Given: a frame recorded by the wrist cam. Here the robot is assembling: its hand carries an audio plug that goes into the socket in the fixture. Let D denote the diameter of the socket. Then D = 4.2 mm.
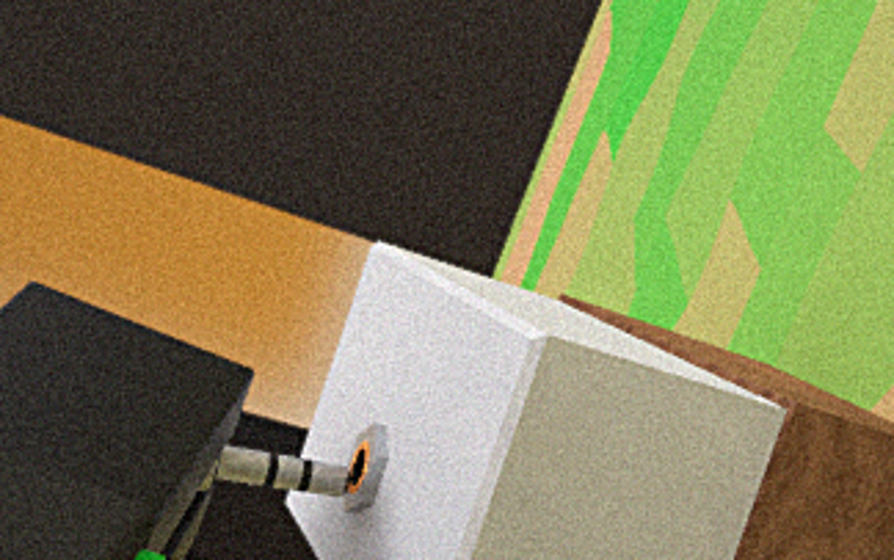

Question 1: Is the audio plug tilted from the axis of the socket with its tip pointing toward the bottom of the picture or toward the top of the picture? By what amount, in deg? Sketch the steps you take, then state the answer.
Tip at (346, 482)
10 mm back along its center line: (251, 466)
If it were straight, that would be at (253, 461)
The difference has a component of 6.2 px toward the bottom of the picture
At about 9.65 px/mm, that's 6.2 / 9.65 = 0.6 mm
Its back end leans asin(0.6 / 10) = 3° that way, so its tip points toward the top of the picture
=> up, 3°
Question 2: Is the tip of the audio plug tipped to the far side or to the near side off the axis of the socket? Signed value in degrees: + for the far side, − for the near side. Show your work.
If it were straight, the audio plug would be seen about 74° from end-on
It's seen about 76° from end-on
Its back end leans 76 - 74 = 2° to the far side, so its tip points to the near side
=> -2
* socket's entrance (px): (358, 467)
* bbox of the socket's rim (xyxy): [351, 448, 366, 486]
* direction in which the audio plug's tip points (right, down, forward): [0.84, 0.20, 0.50]
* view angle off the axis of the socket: 74°
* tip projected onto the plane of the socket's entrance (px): (348, 483)
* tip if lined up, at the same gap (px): (356, 466)
